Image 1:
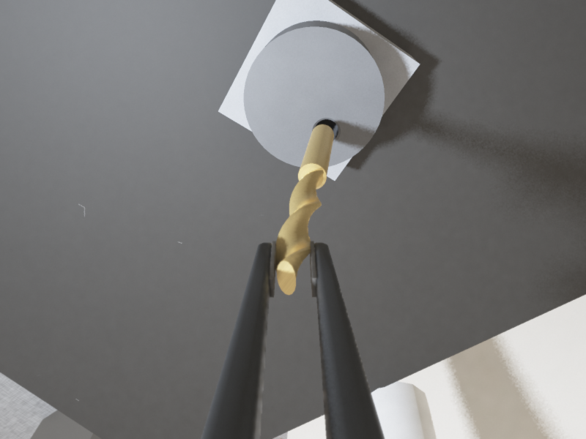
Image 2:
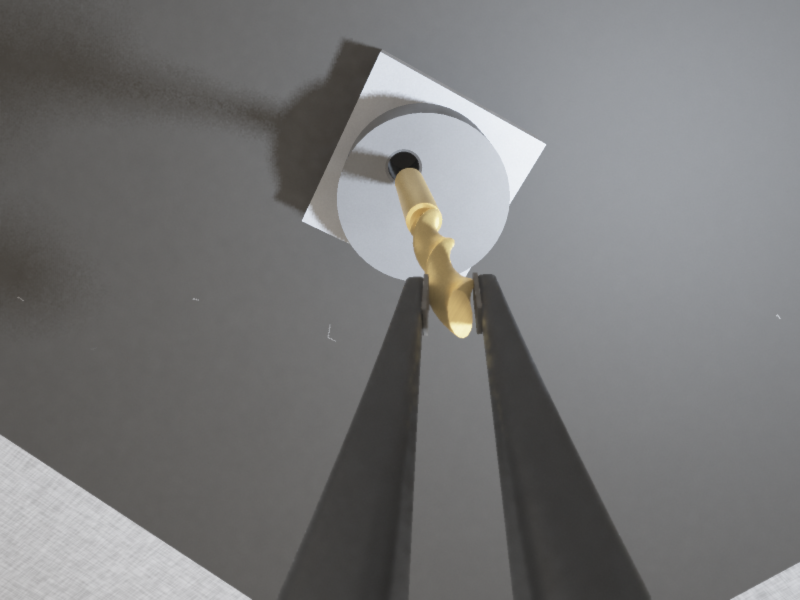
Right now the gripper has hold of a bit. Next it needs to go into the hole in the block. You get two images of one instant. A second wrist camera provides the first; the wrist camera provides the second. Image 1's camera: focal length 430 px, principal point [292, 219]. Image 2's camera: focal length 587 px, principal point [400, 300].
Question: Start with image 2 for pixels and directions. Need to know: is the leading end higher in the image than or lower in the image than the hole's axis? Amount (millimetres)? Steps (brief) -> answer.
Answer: Leading end at [409, 181], hole at [403, 167]
Gap along the axis ≈ 14.5 mm
Pushed straight in, it lands at [408, 174]
Its miss has a component of 6.2 px down in the image
Scale that way ≈ 2.22 px/mm
Offset = 6.2 / 2.22 = 2.8 mm
=> Lower, 2.8 mm
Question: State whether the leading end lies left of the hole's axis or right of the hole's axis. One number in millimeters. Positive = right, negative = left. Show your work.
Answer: Leading end at [409, 181], hole at [403, 167]
Gap along the axis ≈ 14.5 mm
Pushed straight in, it lands at [408, 174]
Its miss has a component of 4.9 px right
Scale that way ≈ 2.22 px/mm
Offset = 4.9 / 2.22 = 2.2 mm
=> 2.2
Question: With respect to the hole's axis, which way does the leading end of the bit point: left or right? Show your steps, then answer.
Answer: Leading end at [409, 181]
50 mm back along its center line: [421, 214]
If it were straight, that would be at [411, 215]
The difference has a component of 10.2 px right
At about 2.85 px/mm, that's 10.2 / 2.85 = 3.6 mm
Its rear end leans asin(3.6 / 50) = 4° that way, so its leading end points left
=> Left
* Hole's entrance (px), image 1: [326, 131]
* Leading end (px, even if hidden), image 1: [322, 134]
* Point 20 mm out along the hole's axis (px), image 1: [326, 143]
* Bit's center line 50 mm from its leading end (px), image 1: [313, 170]
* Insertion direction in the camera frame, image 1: [0.07, -0.49, 0.87]
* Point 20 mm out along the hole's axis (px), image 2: [404, 178]
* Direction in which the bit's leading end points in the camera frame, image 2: [-0.07, -0.41, 0.91]
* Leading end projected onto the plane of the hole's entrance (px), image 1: [323, 126]
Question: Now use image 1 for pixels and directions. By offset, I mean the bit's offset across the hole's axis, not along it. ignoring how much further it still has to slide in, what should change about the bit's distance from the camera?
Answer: make it farther
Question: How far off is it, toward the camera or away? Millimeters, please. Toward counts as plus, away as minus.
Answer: +3.0 mm
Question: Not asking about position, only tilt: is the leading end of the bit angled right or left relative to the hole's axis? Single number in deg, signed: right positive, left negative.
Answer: 4
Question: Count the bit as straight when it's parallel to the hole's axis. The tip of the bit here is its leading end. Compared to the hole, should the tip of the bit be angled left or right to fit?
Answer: Left.
